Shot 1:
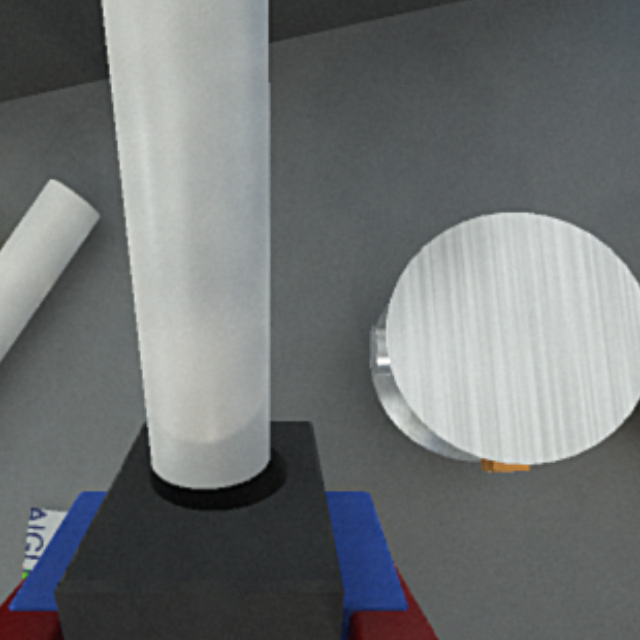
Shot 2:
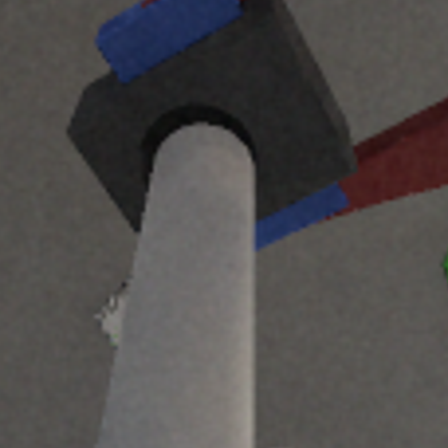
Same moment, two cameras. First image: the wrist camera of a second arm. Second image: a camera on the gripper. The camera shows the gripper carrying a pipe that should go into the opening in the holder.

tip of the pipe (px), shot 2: [203, 171]
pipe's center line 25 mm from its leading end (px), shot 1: [201, 273]

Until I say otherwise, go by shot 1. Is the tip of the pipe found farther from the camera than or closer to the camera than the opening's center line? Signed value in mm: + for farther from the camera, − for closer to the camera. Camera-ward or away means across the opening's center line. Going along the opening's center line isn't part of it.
-0.5
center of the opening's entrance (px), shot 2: [198, 161]
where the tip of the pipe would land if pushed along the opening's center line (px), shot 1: [212, 471]
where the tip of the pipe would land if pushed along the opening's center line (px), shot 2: [204, 165]
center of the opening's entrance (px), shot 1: [219, 469]
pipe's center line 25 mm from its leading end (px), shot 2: [196, 246]

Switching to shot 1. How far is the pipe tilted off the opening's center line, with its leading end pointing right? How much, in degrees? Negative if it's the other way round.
0.2
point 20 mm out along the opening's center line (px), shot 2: [191, 217]
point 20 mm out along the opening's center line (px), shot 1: [213, 333]
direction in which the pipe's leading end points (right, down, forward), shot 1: [0.00, 0.92, 0.38]
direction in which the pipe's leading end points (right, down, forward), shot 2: [0.02, -0.59, 0.81]
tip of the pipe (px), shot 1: [211, 455]
